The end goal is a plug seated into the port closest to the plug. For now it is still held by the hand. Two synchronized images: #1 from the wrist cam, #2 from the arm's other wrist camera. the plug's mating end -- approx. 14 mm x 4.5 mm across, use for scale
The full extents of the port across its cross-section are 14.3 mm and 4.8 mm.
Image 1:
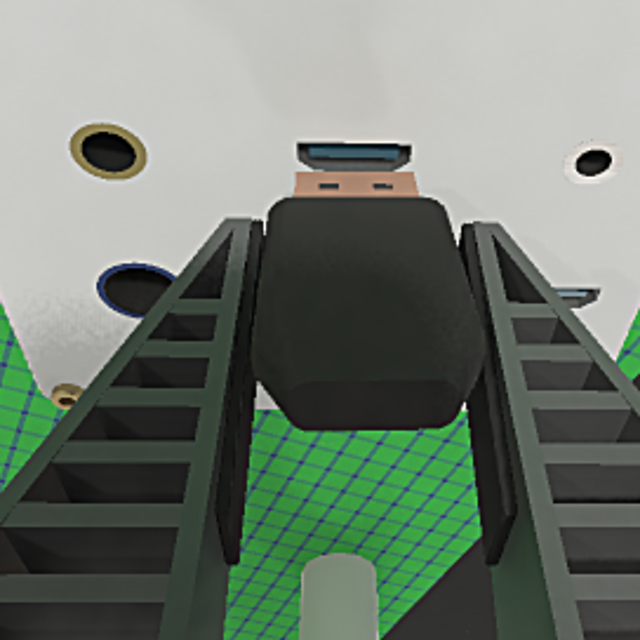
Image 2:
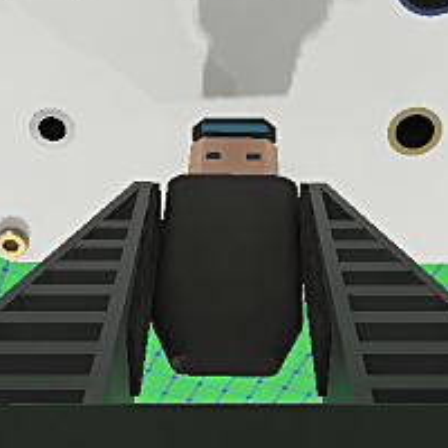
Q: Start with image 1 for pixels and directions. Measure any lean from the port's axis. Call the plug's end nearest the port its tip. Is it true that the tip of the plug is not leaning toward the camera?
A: Yes

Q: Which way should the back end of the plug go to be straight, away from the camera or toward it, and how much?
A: Away from the camera, 16.5 degrees.

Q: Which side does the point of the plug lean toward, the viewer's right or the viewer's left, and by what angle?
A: The viewer's left, 2.2°

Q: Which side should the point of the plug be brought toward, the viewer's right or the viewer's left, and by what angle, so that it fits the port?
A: The viewer's right, 2.2°
